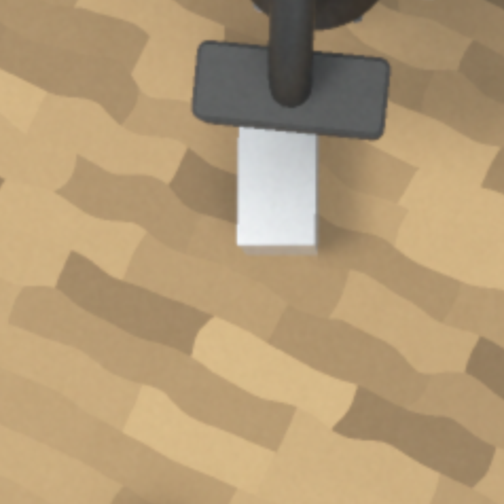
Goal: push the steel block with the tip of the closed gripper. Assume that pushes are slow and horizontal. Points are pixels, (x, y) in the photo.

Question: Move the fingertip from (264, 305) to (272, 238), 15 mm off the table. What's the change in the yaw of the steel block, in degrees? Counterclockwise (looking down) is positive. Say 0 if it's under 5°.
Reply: 0
